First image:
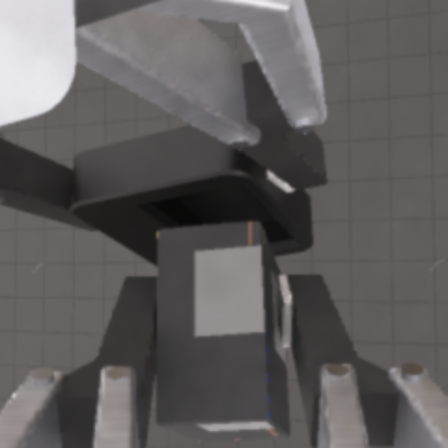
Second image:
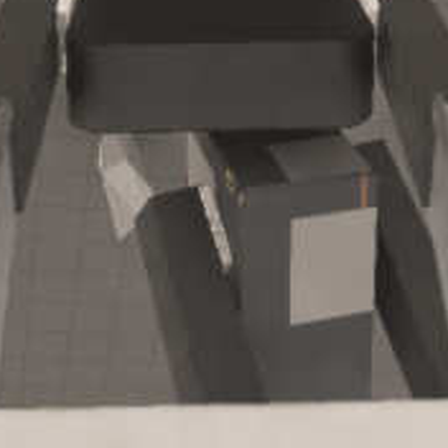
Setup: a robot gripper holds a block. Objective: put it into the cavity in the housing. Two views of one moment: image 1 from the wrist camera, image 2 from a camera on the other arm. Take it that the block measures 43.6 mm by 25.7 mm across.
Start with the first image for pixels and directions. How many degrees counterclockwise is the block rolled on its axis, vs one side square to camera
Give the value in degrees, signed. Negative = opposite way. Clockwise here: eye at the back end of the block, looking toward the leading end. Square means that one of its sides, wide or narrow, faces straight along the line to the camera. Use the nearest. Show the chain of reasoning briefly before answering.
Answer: Across its leading end, its midline runs from (182, 256) to (269, 248)
Square to the camera, that would run from (181, 253) to (269, 251)
So it's rolled about 11° counterclockwise
So: 11
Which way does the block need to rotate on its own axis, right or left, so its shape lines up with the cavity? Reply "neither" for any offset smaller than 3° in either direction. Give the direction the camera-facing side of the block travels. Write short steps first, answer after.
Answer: Across its leading end, its midline runs from (182, 256) to (269, 248)
Matched to the cavity, that would run from (185, 259) to (266, 245)
So it's rolled about 13° right
So: left
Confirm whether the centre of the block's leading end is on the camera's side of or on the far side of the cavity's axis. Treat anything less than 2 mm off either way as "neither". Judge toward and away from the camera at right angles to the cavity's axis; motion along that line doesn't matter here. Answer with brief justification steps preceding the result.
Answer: The first image: leading end at (225, 252), cavity at (225, 227)
The second image: leading end at (272, 127), cavity at (256, 64)
Let g be the gap along the axis, d the offset away from the first image's camera, and s the offset to the right in the first image
s ≈ -0.1 mm
In the first image it looks 6.9 mm out along the axis: 0.92 g + 0.39 d = 6.9
In the second image it looks 12.2 mm out along the axis: 0.93 g - 0.32 d - 0.17 s = 12.2
Solving: g = 10.6 mm, d = -7.3 mm
So: camera's side
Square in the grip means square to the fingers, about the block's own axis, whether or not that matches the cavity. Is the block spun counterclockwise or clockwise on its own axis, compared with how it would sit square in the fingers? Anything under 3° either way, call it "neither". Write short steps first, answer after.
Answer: Across its leading end, its midline runs from (182, 256) to (269, 248)
Square in the fingers, that would run from (181, 253) to (269, 251)
So it's rolled about 12° counterclockwise
So: counterclockwise
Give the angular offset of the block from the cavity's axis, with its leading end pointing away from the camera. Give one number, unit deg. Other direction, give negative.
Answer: -1
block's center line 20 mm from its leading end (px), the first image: (227, 324)
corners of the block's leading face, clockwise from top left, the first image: (161, 229), (257, 220), (279, 272), (199, 278)
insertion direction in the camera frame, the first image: [-0.02, -0.92, 0.39]
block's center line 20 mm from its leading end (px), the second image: (272, 219)
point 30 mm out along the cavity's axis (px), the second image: (256, 201)
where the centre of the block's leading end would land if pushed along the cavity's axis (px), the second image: (273, 76)
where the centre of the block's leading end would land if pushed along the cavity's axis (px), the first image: (224, 217)
